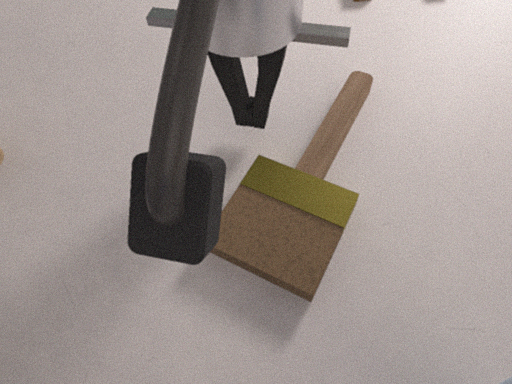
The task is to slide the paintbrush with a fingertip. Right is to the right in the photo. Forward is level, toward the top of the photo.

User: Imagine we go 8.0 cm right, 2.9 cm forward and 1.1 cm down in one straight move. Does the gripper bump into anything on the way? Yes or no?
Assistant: Yes
